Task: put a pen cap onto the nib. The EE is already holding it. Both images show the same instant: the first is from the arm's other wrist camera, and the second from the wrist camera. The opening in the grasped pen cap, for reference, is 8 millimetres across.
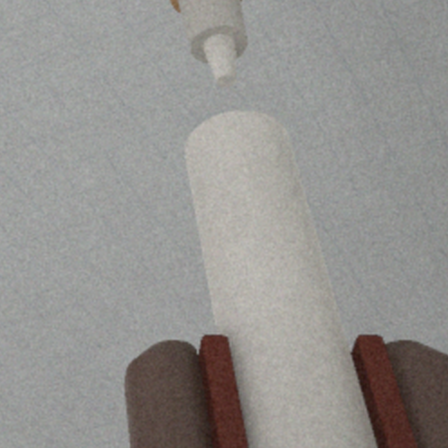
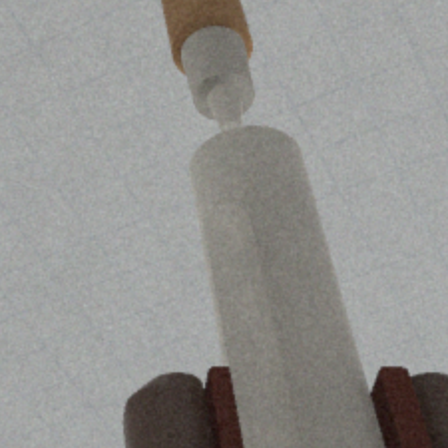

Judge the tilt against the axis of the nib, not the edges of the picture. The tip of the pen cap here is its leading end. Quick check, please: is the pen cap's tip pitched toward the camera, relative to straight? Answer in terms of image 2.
Yes
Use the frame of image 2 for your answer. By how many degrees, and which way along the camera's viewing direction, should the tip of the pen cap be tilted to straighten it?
6° away from the camera
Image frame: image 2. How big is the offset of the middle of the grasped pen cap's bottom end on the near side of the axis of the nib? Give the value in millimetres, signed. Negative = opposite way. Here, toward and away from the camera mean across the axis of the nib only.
1.9
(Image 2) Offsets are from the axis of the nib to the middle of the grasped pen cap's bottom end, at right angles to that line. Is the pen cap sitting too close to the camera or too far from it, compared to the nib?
Too close
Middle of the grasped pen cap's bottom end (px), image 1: (236, 145)
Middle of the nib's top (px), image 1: (226, 81)
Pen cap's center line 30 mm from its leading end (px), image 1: (292, 388)
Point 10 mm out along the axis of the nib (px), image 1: (241, 150)
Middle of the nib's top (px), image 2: (232, 129)
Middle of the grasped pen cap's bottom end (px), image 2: (245, 164)
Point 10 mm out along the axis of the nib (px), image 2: (247, 193)
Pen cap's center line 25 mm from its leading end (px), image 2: (294, 380)
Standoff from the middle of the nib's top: 7.8 mm
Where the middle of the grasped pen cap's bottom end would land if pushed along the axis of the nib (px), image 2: (233, 115)
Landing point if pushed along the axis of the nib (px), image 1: (225, 92)
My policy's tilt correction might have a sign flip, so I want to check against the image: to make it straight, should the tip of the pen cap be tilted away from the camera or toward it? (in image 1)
The tip should be tilted toward the camera.
